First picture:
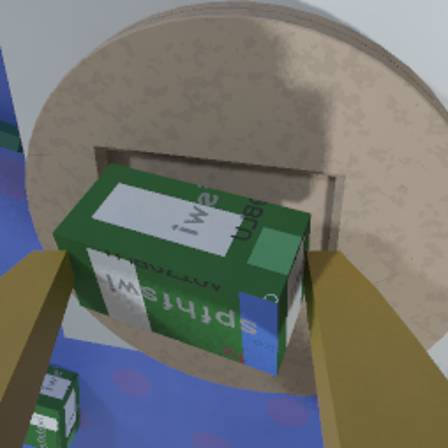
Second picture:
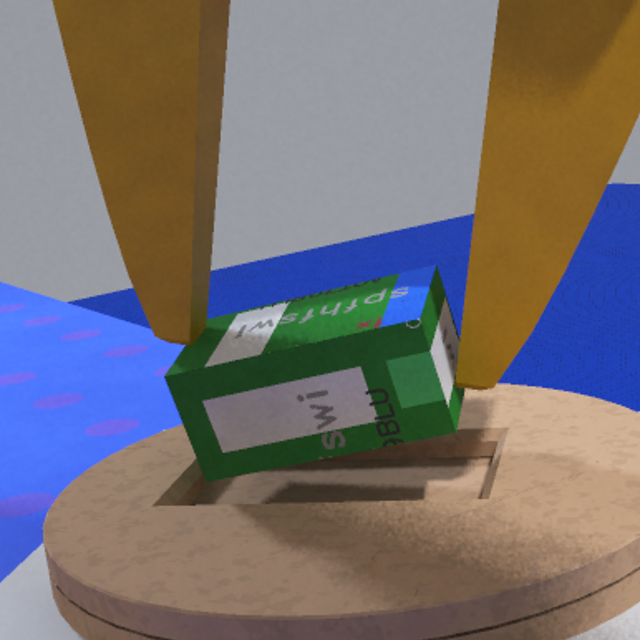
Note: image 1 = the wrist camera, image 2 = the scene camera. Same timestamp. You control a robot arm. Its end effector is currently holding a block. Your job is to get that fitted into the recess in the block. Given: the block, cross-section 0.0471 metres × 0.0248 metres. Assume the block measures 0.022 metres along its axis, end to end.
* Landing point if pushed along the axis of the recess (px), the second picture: [343, 456]
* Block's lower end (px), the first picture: [209, 225]
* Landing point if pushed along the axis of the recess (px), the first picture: [215, 209]
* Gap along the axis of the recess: 6.2 mm
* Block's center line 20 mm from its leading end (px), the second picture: [306, 328]
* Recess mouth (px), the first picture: [215, 223]
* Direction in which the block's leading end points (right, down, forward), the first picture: [0.37, -0.58, 0.73]
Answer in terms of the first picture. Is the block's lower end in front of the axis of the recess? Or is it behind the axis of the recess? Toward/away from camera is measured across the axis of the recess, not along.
In front
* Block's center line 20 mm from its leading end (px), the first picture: [169, 297]
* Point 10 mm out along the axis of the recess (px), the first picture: [205, 251]
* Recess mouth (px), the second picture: [338, 465]
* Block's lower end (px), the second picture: [340, 425]
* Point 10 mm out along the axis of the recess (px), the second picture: [332, 412]
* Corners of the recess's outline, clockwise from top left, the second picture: [222, 440], [497, 431], [478, 494], [166, 501]
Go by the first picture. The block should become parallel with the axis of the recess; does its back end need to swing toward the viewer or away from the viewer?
Toward
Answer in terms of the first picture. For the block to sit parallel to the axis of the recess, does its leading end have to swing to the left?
Yes
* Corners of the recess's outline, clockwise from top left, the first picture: [102, 153], [335, 181], [323, 290], [116, 258]
